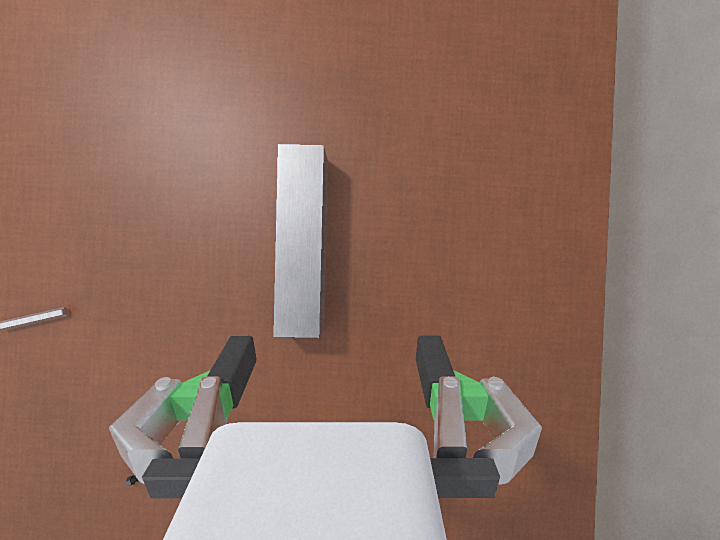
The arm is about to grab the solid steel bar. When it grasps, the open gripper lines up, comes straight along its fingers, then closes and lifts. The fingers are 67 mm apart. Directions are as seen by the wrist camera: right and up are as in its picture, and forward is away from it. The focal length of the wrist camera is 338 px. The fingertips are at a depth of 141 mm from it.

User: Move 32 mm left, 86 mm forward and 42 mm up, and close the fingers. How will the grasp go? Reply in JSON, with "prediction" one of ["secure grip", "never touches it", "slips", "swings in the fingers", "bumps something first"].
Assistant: {"prediction": "never touches it"}
